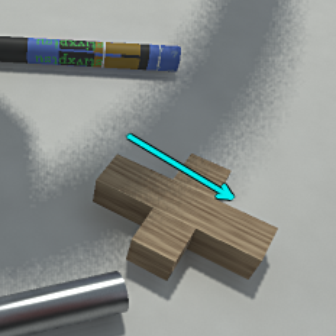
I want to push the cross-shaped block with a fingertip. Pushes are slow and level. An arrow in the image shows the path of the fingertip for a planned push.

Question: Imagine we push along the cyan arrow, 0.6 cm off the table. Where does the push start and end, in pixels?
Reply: From (129, 136) to (230, 197)

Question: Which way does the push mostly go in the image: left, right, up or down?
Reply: right

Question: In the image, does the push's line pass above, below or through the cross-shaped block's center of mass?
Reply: Above it

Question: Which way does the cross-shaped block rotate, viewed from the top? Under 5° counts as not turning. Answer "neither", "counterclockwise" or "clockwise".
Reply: clockwise
